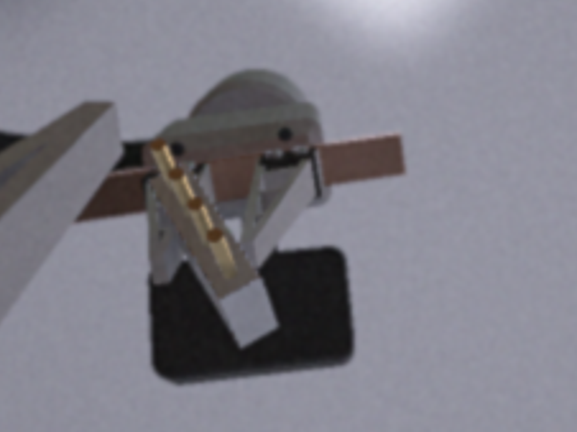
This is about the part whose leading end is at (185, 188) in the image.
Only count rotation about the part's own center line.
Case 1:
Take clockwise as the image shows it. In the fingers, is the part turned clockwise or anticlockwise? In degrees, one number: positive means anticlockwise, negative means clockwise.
23
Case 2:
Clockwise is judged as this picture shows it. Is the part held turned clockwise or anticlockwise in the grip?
anticlockwise
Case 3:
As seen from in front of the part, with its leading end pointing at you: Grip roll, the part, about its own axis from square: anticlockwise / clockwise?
anticlockwise
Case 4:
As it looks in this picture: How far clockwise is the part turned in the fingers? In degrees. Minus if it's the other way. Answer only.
-23
